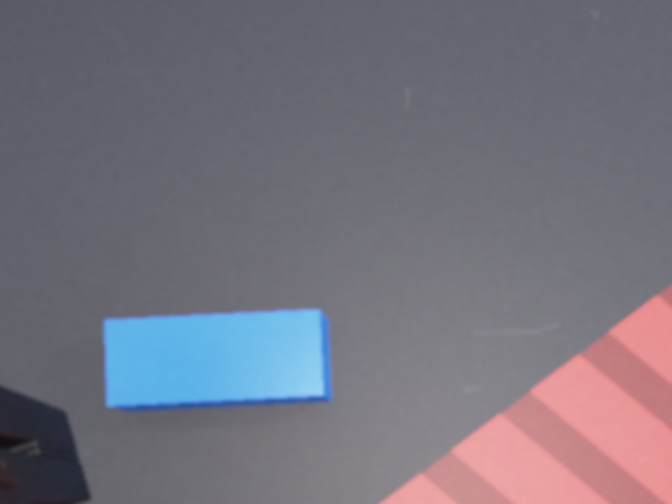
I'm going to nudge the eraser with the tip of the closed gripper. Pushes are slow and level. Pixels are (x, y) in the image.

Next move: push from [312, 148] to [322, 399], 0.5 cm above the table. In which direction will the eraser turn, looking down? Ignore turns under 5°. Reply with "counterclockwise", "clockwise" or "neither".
clockwise
